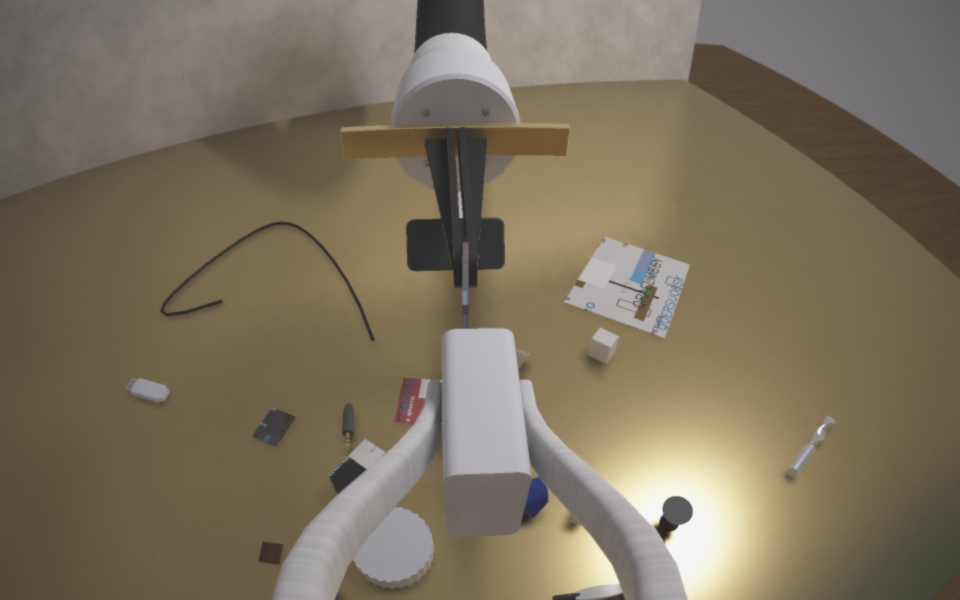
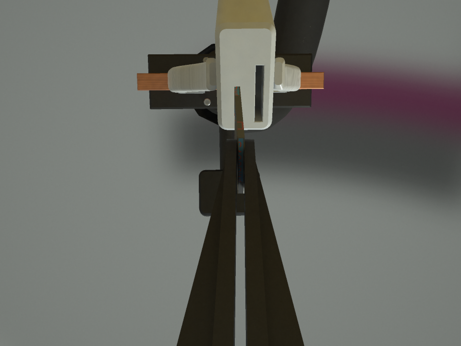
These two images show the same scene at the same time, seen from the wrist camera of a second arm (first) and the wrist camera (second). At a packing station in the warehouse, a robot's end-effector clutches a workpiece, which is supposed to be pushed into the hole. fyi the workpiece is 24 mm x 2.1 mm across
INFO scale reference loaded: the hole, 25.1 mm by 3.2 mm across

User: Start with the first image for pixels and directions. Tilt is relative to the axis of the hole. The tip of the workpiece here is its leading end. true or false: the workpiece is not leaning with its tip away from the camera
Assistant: false
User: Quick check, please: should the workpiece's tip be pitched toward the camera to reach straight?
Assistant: Yes
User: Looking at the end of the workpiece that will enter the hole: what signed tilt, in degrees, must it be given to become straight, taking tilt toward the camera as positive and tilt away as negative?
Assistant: 5°
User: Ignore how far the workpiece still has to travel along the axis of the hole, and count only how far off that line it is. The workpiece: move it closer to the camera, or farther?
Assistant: Farther
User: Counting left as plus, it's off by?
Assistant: 9.1 mm
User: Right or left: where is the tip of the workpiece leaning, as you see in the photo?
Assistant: left
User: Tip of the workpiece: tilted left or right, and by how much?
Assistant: Left by 2°
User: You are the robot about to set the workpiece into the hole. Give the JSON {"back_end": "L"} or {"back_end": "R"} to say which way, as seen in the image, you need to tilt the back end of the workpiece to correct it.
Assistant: {"back_end": "L"}
